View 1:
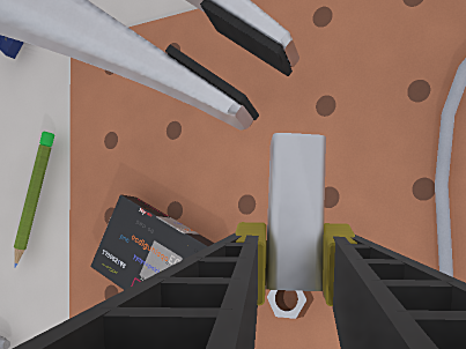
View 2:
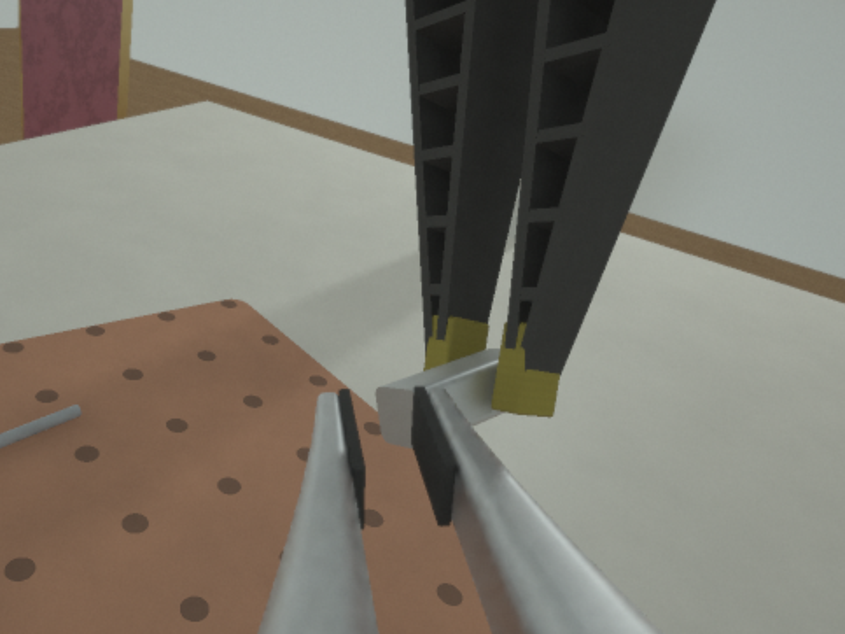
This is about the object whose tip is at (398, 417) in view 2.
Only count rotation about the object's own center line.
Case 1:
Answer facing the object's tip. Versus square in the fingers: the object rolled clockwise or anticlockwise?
Anticlockwise
